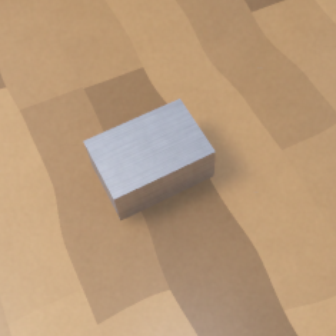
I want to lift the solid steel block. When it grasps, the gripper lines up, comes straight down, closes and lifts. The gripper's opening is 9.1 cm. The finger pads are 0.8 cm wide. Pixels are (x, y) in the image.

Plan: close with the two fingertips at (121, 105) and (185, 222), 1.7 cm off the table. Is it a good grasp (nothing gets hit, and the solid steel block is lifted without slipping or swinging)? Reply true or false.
true
